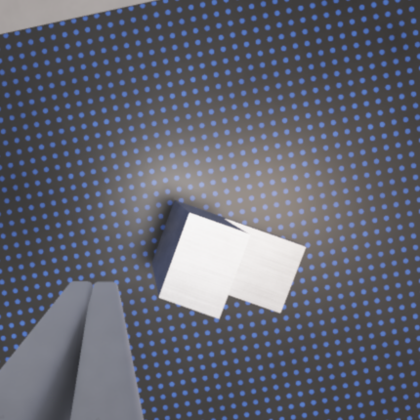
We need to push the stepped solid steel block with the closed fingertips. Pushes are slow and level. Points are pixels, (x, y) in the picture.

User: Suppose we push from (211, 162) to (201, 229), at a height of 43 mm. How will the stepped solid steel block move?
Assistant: It slides, and turns counterclockwise by about 20° (seen from above).
